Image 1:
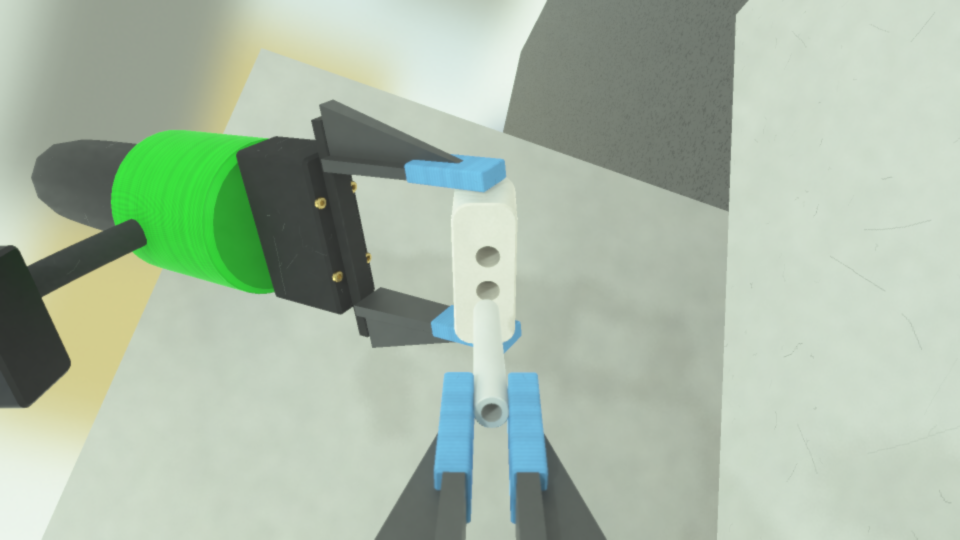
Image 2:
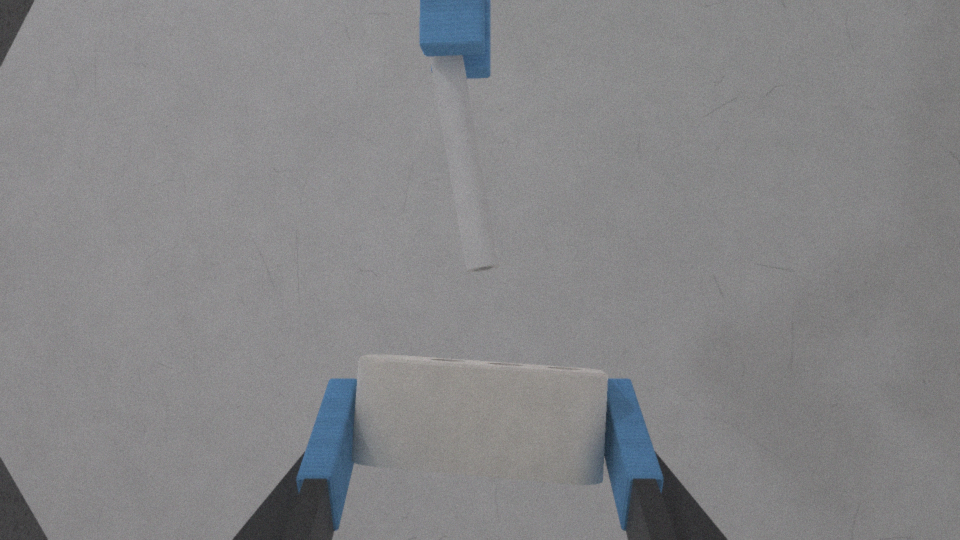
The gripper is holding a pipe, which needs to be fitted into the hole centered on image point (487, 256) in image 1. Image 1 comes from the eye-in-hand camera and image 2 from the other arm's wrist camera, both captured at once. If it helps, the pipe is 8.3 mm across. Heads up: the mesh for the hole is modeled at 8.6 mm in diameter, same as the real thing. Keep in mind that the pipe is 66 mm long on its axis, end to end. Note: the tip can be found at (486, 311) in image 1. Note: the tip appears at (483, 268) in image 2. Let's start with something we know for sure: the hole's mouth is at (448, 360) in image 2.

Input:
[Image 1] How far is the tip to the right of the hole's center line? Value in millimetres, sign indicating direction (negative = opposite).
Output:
-0.3
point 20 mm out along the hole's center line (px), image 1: (487, 287)
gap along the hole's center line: 22.8 mm
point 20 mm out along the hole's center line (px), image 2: (453, 278)
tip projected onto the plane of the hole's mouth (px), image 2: (477, 362)

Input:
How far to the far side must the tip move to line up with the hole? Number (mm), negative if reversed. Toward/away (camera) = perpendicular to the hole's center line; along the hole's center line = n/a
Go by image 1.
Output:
-7.3

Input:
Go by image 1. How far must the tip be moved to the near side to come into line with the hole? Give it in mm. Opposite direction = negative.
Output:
+7.3
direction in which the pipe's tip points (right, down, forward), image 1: [-0.01, -0.30, 0.96]
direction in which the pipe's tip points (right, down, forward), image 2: [0.17, 0.98, -0.14]
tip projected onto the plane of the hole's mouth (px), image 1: (486, 274)

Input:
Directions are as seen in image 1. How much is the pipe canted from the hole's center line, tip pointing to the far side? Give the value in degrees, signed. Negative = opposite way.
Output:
+14
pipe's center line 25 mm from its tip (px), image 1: (488, 342)

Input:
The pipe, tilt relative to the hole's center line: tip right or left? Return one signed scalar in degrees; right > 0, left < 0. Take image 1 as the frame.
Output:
-1
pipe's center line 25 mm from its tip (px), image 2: (466, 171)

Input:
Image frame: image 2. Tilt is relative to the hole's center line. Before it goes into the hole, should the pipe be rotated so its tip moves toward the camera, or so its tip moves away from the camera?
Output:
It should be rotated so its tip moves away from the camera.

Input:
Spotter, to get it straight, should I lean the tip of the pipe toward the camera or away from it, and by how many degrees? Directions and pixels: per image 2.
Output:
Away from the camera, 3°
